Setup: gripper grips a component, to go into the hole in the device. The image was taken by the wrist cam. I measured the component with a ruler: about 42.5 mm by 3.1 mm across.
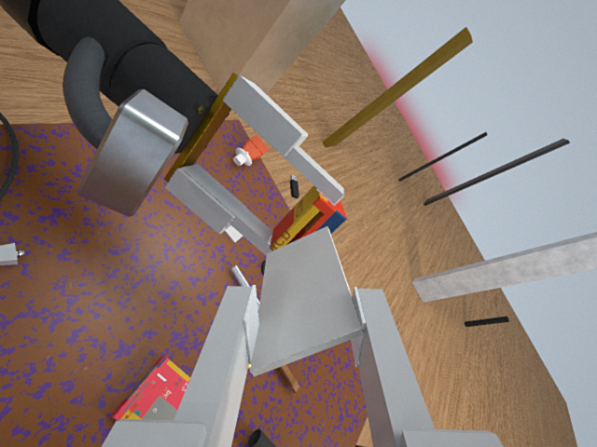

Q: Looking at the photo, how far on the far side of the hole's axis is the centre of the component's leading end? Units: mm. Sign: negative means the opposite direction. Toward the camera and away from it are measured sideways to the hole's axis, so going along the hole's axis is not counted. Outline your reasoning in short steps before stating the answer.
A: Tip at (297, 242), hole at (301, 233)
Gap along the axis ≈ 27.1 mm
Pushed straight in, it lands at (298, 223)
Its miss has a component of 9.8 px nearer to the camera
Scale that way ≈ 1.21 px/mm
Offset = 9.8 / 1.21 = 8.1 mm
=> -8.1
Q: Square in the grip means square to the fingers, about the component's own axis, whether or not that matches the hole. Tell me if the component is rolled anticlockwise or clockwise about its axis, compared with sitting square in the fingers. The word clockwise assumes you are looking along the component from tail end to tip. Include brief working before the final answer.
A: Across its tip, its midline runs from (268, 255) to (328, 228)
Square in the fingers, that would run from (263, 242) to (331, 241)
So it's rolled about 27° anticlockwise
=> Anticlockwise
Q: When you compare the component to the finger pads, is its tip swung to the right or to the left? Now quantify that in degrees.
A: 4 deg left
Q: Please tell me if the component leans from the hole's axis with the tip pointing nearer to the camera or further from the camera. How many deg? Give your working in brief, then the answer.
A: Tip at (297, 242)
50 mm back along its center line: (301, 292)
If it were straight, that would be at (295, 296)
The difference has a component of 4.3 px nearer to the camera
At about 1.68 px/mm, that's 4.3 / 1.68 = 2.6 mm
Its tail end leans asin(2.6 / 50) = 3° that way, so its tip points further from the camera
=> 3 deg further
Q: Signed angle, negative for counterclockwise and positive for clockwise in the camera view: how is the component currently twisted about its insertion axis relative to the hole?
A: 23°
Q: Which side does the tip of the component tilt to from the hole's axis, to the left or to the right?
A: Left
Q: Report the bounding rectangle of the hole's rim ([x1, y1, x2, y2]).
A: [280, 211, 323, 253]
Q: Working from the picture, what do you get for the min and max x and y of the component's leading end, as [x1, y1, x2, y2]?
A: [266, 226, 329, 257]
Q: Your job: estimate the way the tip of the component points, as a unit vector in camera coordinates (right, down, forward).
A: [-0.04, -0.40, 0.92]
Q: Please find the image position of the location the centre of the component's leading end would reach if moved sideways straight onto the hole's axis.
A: (301, 253)
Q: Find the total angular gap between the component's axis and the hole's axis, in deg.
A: 4
